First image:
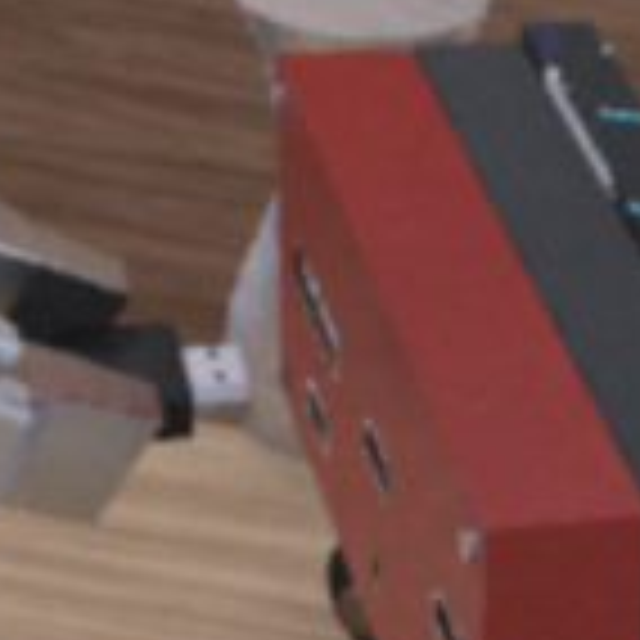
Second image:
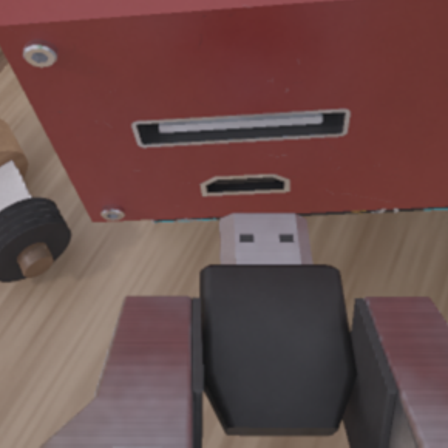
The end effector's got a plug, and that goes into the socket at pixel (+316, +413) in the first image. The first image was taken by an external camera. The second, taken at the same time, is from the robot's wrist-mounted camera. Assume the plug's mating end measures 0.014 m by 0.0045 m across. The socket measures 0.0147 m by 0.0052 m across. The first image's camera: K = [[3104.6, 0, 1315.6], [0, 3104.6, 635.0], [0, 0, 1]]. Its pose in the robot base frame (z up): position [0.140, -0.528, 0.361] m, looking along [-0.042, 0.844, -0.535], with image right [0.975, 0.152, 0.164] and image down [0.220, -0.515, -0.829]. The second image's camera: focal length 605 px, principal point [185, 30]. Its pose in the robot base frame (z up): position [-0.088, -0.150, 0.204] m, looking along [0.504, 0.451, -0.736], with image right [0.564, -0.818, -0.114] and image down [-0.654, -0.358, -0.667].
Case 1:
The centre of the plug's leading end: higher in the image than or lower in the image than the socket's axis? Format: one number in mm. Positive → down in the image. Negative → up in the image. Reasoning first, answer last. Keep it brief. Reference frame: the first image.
Tip at [245, 375], socket at [316, 413]
Gap along the axis ≈ 11.1 mm
Pushed straight in, it lands at [319, 370]
Its miss has a component of 43.4 px up in the image
Scale that way ≈ 6.38 px/mm
Offset = 43.4 / 6.38 = 6.8 mm
Final answer: -6.8
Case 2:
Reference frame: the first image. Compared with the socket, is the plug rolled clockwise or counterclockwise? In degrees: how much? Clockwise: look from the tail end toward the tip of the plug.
clockwise, 7°
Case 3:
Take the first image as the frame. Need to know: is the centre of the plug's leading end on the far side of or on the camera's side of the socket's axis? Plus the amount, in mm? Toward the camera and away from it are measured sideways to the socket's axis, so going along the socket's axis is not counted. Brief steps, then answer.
The first image: tip at [245, 375], socket at [316, 413]
The second image: tip at [262, 218], socket at [244, 184]
Let g be the gap along the axis, d the offset away from the first image's camera, and s the offset downward in the first image
s ≈ -6.8 mm
In the first image it looks 9.9 mm out along the axis: 0.99 g + 0.15 d = 9.9
In the second image it looks 2.5 mm across the axis (right is positive): -0.86 d + 0.51 s = 2.5
Solving: g = 11.1 mm, d = -6.9 mm
Final answer: camera's side, 6.9 mm
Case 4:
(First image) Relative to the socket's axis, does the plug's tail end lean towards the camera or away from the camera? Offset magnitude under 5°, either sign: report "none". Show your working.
If it were straight, the plug would be seen about 82° from end-on
It's seen about 82° from end-on
Its tail end leans 82 - 82 = 0°
Final answer: none
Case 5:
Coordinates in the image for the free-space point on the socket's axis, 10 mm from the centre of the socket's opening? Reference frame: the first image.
[250, 418]
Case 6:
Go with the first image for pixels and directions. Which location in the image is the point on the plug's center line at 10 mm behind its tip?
[177, 379]
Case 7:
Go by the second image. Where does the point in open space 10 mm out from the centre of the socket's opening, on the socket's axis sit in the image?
[248, 236]
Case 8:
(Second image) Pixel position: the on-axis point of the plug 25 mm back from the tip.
[277, 394]
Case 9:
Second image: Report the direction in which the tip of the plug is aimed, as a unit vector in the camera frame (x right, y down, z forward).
[0.01, -0.74, 0.67]
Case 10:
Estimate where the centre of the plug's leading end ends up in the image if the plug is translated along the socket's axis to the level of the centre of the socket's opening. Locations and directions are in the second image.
[257, 158]
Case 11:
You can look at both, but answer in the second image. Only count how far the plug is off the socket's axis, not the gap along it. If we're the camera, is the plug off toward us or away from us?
toward us
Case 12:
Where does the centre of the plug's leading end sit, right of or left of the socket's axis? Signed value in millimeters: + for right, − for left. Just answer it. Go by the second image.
2.7
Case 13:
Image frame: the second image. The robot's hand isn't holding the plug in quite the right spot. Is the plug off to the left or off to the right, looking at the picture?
It's off to the right.
